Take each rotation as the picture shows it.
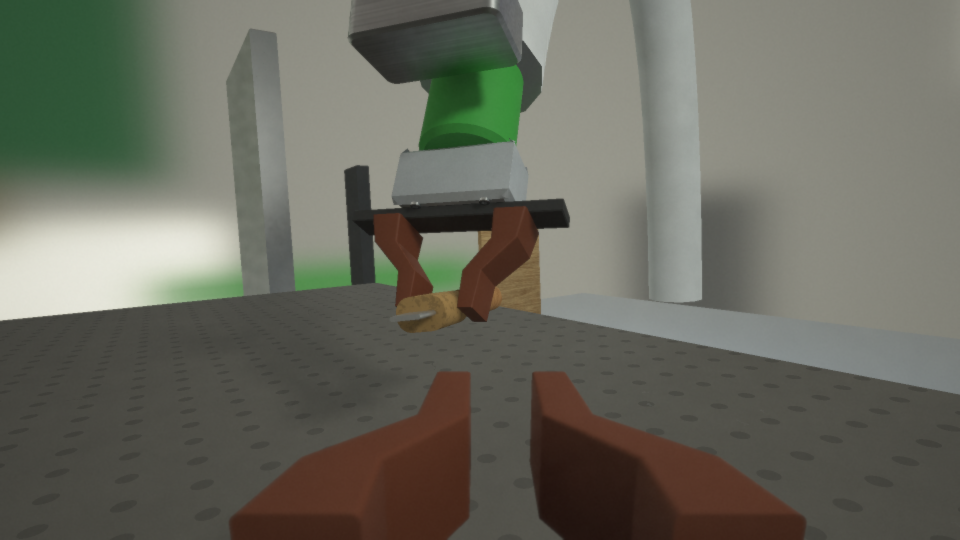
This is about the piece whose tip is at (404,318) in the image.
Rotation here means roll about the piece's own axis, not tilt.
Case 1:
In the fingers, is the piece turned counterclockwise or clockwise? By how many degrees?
counterclockwise, 7 degrees

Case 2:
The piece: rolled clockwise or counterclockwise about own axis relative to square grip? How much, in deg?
counterclockwise, 7 degrees
